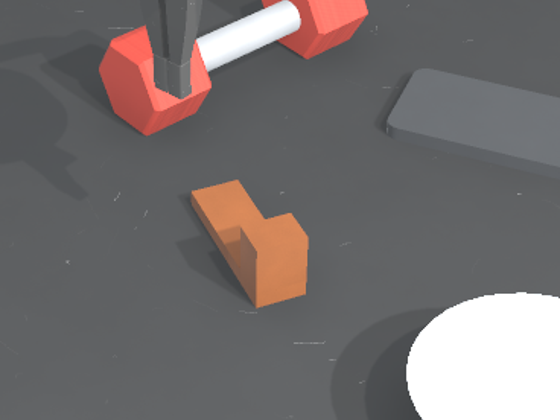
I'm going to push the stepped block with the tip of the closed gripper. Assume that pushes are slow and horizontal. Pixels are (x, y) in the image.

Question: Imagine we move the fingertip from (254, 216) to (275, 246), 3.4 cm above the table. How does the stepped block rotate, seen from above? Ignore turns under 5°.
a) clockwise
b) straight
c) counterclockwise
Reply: b

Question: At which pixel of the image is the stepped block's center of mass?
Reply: (257, 246)

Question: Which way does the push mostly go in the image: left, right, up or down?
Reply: down
